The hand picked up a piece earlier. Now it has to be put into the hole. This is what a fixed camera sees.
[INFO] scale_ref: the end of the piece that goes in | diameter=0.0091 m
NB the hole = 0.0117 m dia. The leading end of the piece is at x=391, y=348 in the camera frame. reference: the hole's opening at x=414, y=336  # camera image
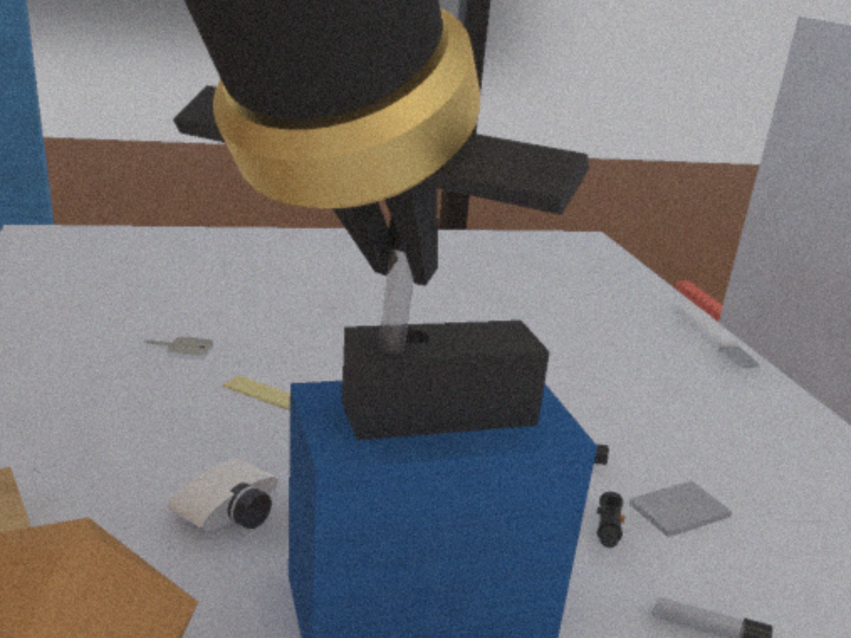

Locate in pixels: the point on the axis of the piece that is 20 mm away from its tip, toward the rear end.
x=398, y=296

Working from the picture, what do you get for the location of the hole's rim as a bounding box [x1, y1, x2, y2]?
[398, 329, 430, 343]

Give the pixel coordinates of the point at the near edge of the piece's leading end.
x=390, y=354

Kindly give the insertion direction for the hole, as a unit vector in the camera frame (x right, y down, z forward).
[-0.10, 0.88, 0.46]

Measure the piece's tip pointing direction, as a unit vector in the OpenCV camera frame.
[-0.15, 0.87, 0.48]

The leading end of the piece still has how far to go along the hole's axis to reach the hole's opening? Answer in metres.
0.001 m

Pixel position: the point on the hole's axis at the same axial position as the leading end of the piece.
x=414, y=334

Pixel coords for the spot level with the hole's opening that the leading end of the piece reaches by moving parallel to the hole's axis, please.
x=391, y=350

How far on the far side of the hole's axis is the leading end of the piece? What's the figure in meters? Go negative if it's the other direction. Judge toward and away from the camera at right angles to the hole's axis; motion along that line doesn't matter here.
-0.013

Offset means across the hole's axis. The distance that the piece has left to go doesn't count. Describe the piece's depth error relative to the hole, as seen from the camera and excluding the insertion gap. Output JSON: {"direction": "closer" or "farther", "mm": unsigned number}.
{"direction": "closer", "mm": 13}

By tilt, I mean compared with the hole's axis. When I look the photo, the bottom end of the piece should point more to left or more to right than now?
right

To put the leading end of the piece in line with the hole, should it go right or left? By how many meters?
0.008 m right

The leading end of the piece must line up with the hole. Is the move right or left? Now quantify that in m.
0.008 m right
